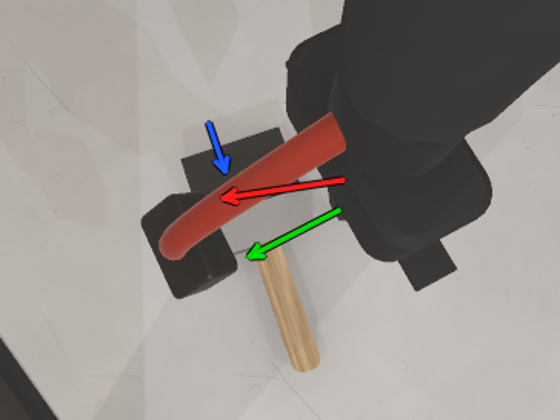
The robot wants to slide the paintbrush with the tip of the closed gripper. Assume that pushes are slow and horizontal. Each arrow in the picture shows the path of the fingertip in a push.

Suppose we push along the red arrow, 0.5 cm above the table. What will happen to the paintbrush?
It slides, and turns counterclockwise by about 35° (seen from above).
